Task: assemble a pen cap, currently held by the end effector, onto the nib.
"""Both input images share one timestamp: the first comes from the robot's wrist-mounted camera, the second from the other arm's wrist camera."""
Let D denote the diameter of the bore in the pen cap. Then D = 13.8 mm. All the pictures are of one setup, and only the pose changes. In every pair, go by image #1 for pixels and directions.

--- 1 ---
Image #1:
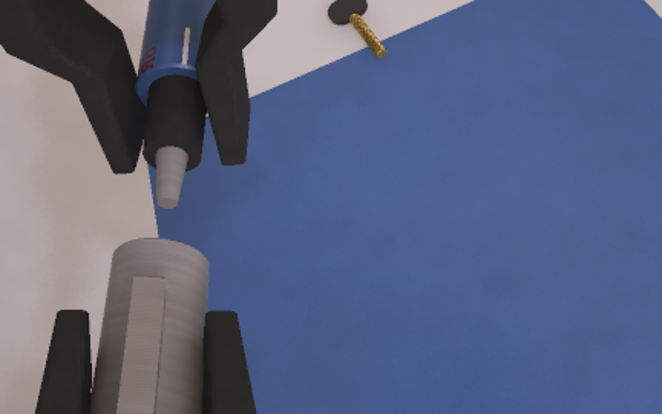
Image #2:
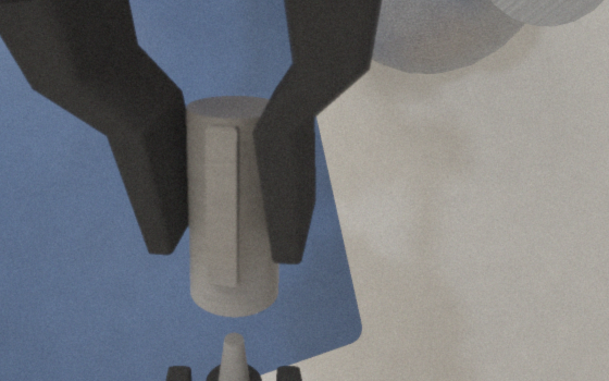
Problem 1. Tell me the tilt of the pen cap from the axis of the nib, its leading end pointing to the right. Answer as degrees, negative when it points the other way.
-0.1

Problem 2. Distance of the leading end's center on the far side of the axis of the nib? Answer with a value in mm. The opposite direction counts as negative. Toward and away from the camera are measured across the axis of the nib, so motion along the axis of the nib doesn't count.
0
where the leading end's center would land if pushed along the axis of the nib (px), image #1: (166, 203)

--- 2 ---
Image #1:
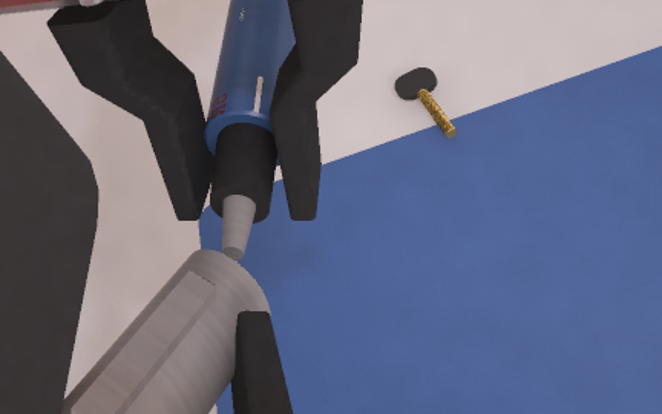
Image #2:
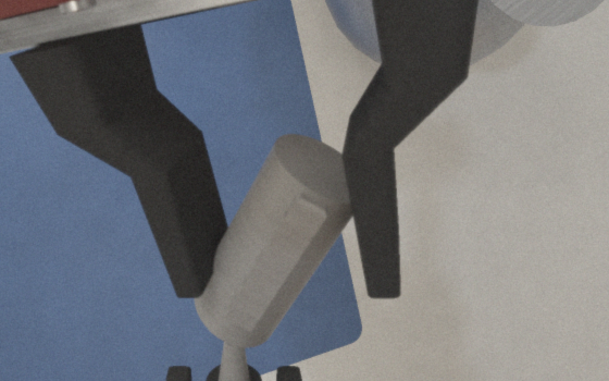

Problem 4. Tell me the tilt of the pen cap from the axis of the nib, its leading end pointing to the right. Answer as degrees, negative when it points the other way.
26.3

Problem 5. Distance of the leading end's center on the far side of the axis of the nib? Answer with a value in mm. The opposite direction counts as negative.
0
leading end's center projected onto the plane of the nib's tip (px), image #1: (233, 253)

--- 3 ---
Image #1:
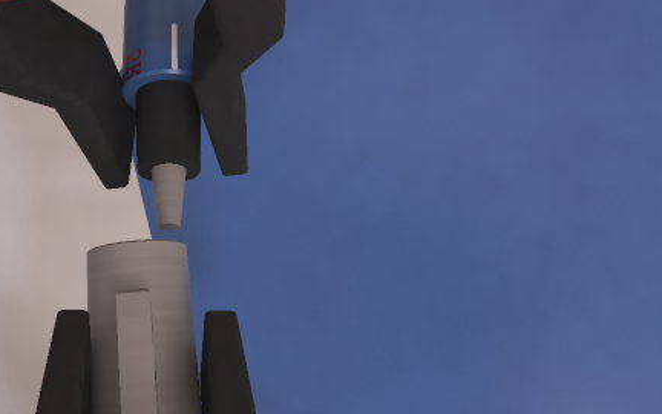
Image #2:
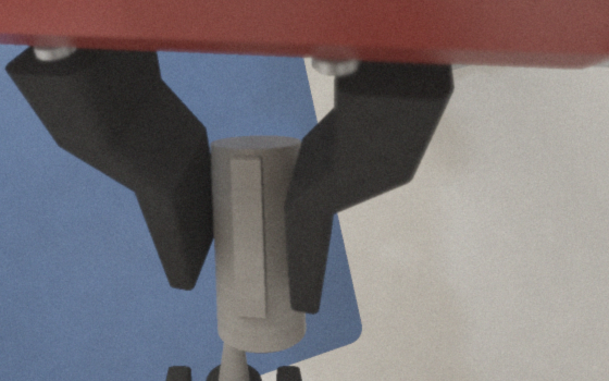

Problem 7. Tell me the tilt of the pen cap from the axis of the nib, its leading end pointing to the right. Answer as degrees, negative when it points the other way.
-4.7

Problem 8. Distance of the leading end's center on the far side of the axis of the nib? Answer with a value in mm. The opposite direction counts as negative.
0
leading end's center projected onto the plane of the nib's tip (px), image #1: (136, 226)

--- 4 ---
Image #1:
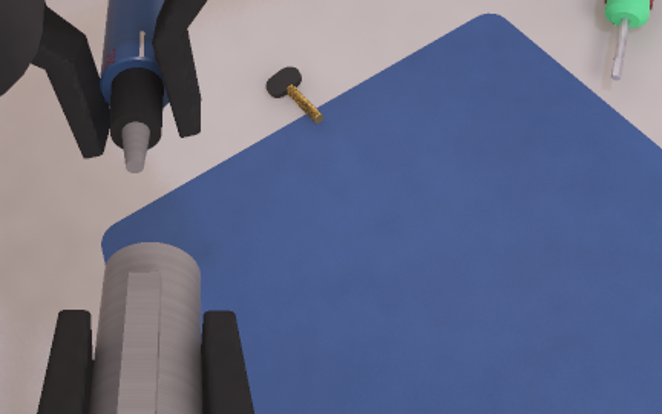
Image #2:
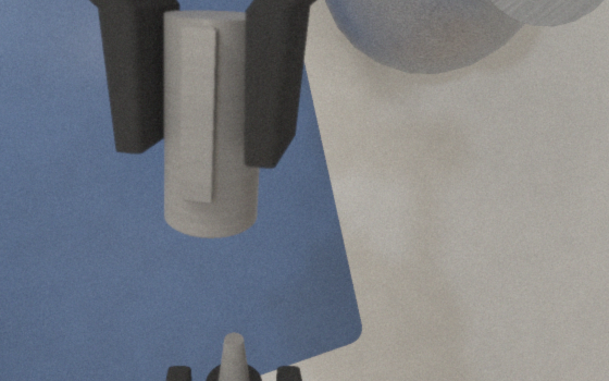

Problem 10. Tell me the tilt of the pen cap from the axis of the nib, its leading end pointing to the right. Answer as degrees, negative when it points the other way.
2.3

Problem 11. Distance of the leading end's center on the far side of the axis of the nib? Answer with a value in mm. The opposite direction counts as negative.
-2
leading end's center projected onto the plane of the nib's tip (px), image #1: (152, 159)

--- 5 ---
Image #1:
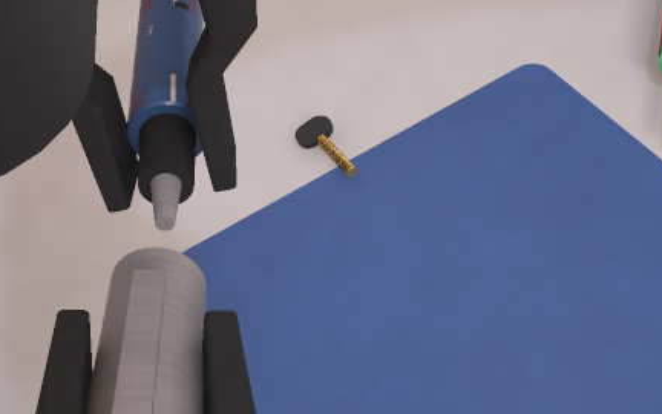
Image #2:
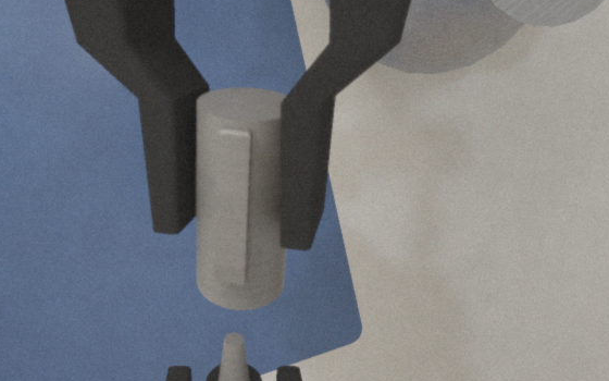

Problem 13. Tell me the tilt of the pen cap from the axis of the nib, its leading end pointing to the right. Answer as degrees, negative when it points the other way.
3.3

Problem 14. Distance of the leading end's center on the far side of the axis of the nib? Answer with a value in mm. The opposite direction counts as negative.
1
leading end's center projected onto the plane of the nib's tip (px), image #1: (160, 228)
